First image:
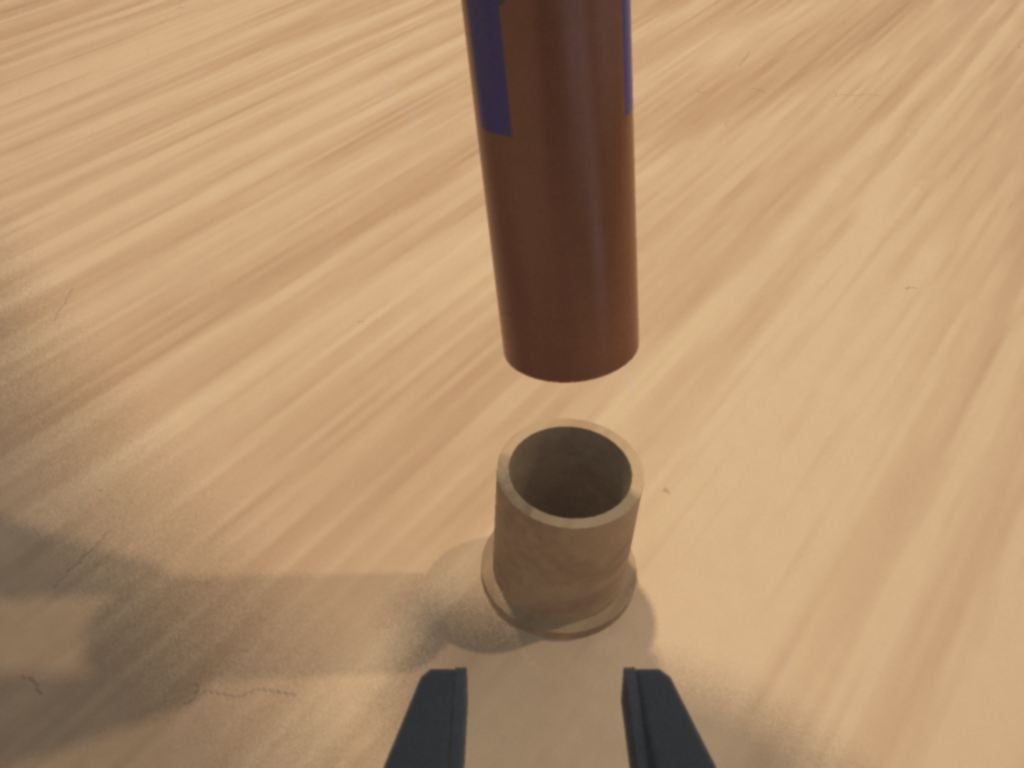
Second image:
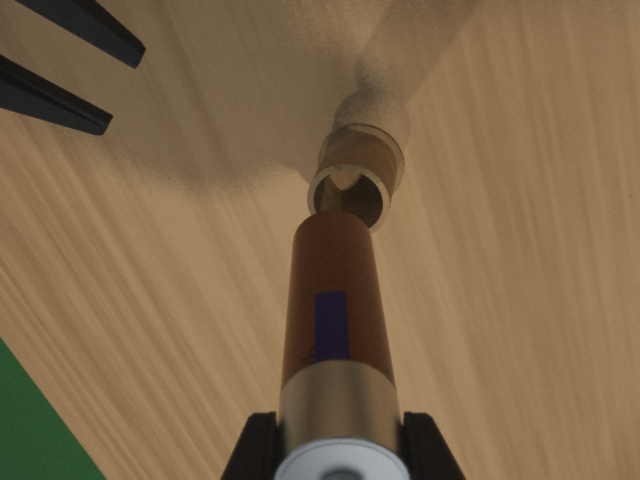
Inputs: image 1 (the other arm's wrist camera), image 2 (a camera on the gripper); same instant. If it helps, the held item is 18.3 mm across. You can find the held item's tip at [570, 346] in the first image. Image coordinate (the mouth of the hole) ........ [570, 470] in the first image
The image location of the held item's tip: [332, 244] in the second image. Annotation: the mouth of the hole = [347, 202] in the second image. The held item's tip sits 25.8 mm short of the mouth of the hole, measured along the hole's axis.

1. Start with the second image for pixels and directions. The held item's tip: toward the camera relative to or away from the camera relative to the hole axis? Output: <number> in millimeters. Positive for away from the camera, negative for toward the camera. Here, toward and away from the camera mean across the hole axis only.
-2
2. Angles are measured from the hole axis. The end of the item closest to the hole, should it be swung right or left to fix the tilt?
It should be swung right.
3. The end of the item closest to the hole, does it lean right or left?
It leans left.
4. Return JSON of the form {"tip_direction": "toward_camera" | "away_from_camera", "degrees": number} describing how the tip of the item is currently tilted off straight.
{"tip_direction": "away_from_camera", "degrees": 5}
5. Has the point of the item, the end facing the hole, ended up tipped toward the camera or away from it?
Away from it
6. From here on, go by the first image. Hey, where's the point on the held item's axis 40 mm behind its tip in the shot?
[548, 42]
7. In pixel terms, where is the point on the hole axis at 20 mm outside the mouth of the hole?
[582, 373]
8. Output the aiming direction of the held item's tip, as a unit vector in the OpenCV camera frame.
[0.10, 0.82, 0.56]
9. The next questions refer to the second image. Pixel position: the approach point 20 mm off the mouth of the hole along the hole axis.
[335, 240]
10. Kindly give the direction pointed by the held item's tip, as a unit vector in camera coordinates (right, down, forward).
[0.00, -0.49, 0.87]
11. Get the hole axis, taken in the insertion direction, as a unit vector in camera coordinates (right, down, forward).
[0.19, -0.50, 0.84]
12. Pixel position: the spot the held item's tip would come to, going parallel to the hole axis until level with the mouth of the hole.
[349, 195]
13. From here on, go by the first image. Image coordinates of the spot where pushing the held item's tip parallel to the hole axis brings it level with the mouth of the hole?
[557, 474]
